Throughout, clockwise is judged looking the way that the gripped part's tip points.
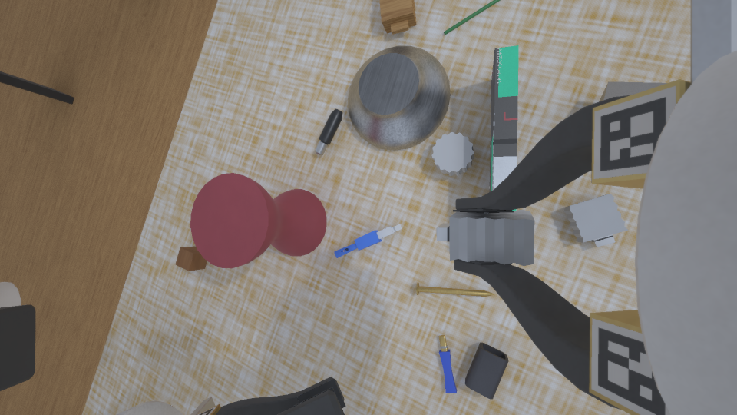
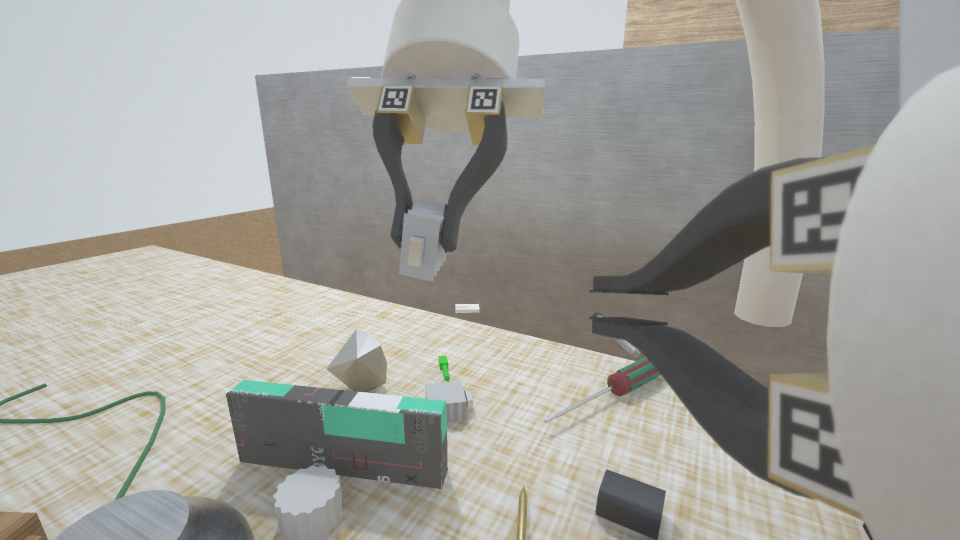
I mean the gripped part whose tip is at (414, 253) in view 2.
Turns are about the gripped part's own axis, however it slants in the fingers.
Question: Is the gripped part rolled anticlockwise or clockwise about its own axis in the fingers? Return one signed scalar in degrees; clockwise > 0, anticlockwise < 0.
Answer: -8.8
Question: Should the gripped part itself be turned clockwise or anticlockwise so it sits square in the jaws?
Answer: clockwise
